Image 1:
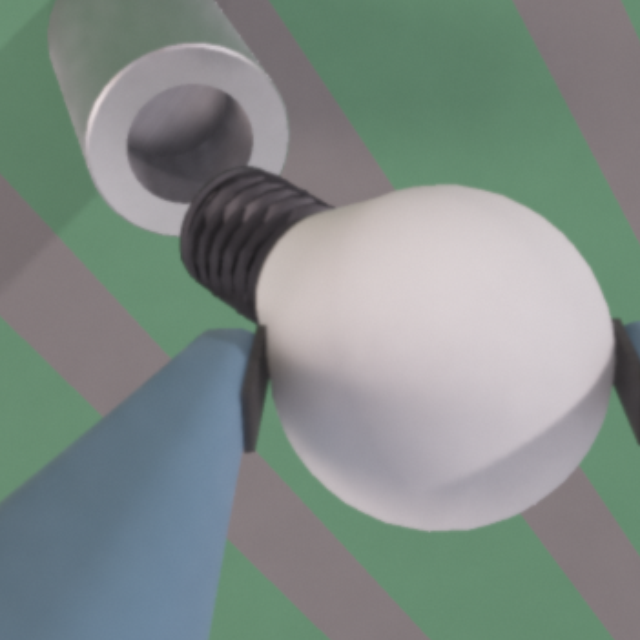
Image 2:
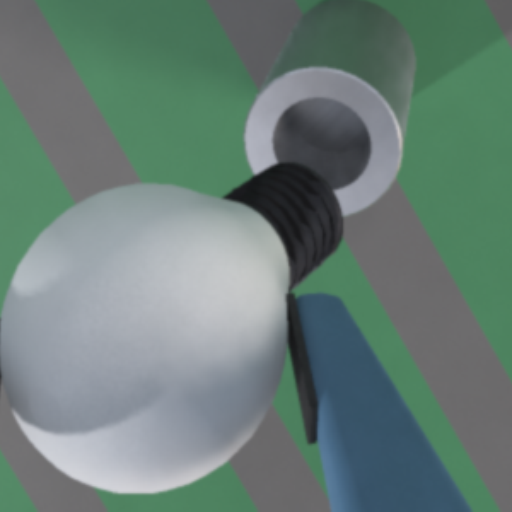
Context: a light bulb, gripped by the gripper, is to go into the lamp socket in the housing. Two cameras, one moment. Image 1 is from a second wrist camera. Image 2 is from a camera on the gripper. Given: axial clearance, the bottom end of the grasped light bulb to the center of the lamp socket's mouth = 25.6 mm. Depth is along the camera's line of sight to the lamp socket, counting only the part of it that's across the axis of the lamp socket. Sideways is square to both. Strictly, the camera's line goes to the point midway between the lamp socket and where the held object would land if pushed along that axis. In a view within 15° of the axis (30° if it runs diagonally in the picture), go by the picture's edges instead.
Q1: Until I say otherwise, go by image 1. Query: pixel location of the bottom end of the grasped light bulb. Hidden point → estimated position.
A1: (232, 227)

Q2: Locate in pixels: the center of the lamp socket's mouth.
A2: (190, 145)

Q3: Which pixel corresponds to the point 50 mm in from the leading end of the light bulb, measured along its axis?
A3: (518, 408)

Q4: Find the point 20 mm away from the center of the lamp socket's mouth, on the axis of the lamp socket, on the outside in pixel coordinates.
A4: (222, 206)

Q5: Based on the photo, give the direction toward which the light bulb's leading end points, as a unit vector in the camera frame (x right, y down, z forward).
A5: [-0.64, -0.43, 0.64]

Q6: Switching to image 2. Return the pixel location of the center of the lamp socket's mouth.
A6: (321, 144)

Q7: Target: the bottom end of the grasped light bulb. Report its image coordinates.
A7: (298, 210)

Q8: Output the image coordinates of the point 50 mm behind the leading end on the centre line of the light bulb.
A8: (83, 379)

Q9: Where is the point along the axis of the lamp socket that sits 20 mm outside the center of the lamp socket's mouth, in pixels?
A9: (304, 195)

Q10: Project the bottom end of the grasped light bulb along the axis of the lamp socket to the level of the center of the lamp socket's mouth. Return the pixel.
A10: (321, 144)

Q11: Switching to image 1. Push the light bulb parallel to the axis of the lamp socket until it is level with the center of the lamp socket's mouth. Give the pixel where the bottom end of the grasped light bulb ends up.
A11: (190, 146)

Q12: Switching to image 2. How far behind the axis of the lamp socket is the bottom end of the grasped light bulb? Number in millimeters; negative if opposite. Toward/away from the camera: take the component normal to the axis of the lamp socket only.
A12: -0.1

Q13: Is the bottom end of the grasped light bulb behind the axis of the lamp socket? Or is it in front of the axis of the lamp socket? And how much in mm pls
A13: in front, 0.1 mm

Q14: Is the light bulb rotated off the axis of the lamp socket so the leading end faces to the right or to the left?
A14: right

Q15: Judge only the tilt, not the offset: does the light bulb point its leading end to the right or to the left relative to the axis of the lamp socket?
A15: right
